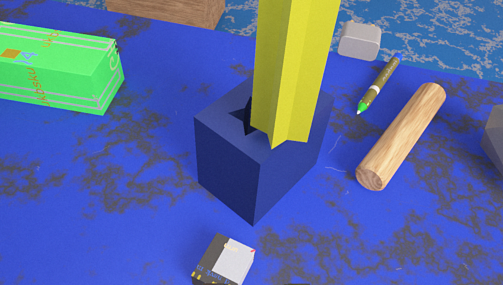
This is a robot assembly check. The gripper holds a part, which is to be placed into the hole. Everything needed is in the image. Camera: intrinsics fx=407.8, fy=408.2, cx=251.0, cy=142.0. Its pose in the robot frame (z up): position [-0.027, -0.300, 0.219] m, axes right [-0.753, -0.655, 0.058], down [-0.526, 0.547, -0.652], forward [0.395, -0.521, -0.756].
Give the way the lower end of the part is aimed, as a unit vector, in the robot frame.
[0.00, -0.02, -1.00]

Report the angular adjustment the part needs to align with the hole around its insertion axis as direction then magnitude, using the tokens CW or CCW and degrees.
CW 3

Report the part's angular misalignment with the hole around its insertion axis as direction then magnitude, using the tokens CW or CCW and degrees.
CCW 3

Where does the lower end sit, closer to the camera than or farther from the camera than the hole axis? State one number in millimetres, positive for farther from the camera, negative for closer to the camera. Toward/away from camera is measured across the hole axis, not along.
-9.9

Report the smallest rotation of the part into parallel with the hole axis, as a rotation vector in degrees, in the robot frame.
[1, 0, 0]

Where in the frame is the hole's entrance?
(256, 116)

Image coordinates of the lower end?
(280, 128)

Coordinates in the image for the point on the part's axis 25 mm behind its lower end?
(286, 93)

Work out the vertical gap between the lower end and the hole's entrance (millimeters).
3.2

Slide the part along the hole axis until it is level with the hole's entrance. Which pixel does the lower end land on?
(280, 132)

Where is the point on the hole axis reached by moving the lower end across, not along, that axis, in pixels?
(257, 111)
